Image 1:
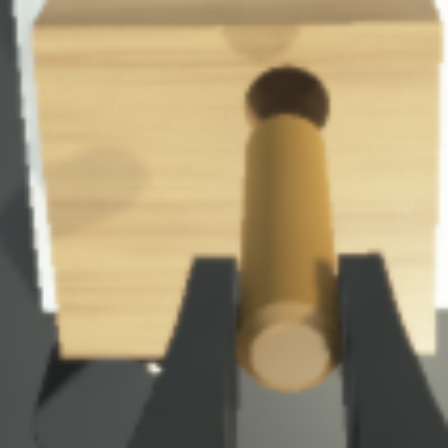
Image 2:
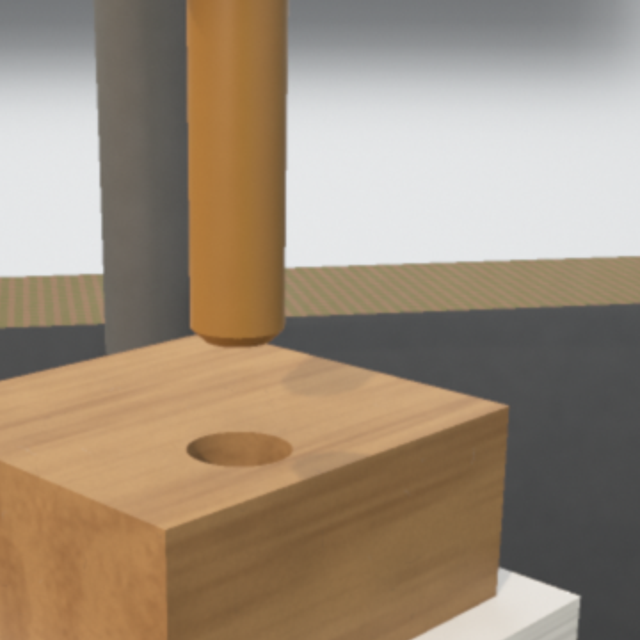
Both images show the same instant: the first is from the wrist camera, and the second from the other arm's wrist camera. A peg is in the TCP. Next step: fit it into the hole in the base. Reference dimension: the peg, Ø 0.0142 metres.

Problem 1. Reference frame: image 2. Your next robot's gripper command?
Shift the peg 0.8 mm towards the camera. Then guide it straight in.
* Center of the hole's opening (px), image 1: (286, 106)
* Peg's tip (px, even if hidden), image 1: (285, 147)
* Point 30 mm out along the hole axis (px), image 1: (288, 173)
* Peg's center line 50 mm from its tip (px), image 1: (288, 287)
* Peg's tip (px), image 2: (237, 339)
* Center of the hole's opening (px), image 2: (239, 448)
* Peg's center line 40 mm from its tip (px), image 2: (237, 65)
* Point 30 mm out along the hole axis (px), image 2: (239, 256)
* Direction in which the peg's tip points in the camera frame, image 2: [0.00, 0.95, 0.32]
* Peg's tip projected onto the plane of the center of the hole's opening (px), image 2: (237, 446)
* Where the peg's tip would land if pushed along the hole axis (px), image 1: (285, 110)
